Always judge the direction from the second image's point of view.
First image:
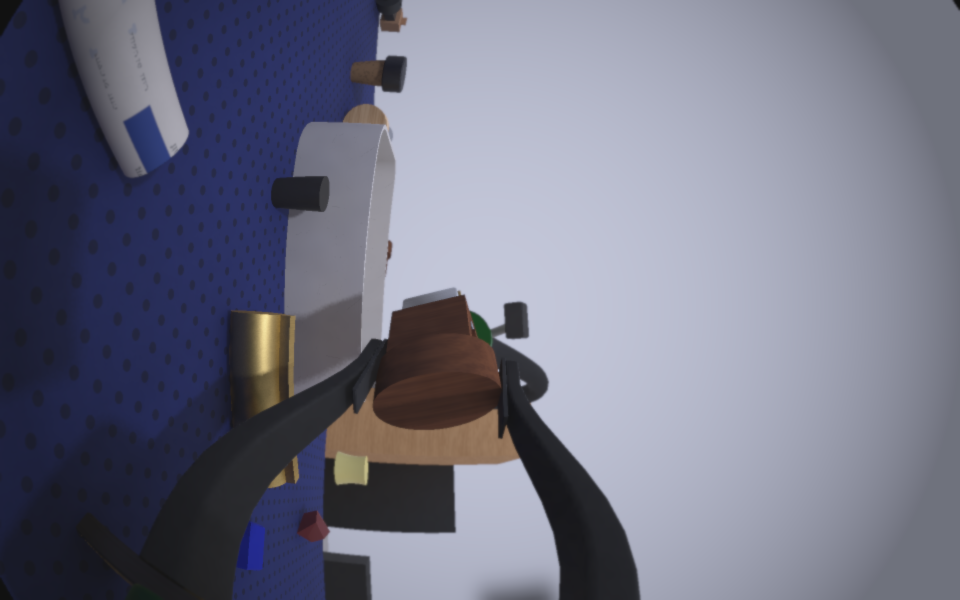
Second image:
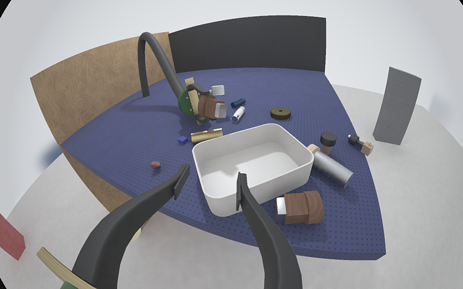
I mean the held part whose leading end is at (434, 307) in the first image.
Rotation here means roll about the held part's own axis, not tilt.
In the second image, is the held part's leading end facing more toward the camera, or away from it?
toward
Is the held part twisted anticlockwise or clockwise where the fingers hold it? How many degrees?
clockwise, 20°
